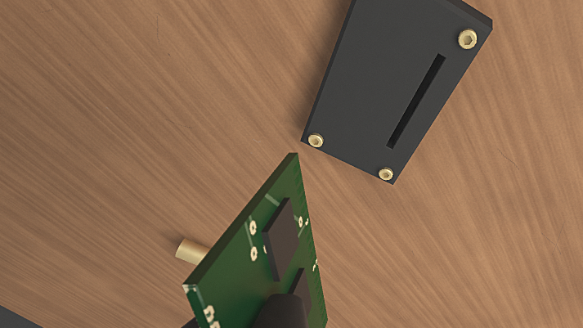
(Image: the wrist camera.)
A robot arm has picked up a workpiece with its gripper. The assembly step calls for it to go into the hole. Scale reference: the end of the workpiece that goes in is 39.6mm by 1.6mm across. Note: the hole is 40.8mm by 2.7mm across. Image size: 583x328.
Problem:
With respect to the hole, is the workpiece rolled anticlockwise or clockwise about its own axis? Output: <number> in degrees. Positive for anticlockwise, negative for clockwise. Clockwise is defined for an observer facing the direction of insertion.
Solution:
30

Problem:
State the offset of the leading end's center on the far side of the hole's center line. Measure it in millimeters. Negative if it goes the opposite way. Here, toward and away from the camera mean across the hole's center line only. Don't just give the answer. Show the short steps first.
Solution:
Leading end at x=311, y=246, hole at x=412, y=106
Gap along the axis ≈ 79.9 mm
Pushed straight in, it lands at x=380, y=68
Its miss has a component of 25.0 px nearer to the camera
Scale that way ≈ 2.71 px/mm
Offset = 25.0 / 2.71 = 9.2 mm
Answer: -9.2

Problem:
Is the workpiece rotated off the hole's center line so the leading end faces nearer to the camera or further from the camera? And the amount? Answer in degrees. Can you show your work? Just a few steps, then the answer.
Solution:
If it were straight, the workpiece would be seen about 52° from end-on
It's seen about 38° from end-on
Its tail end leans 52 - 38 = 14° nearer to the camera, so its leading end points further from the camera
Answer: 14° further
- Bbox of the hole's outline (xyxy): [385, 53, 445, 149]
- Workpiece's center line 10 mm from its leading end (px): x=296, y=277
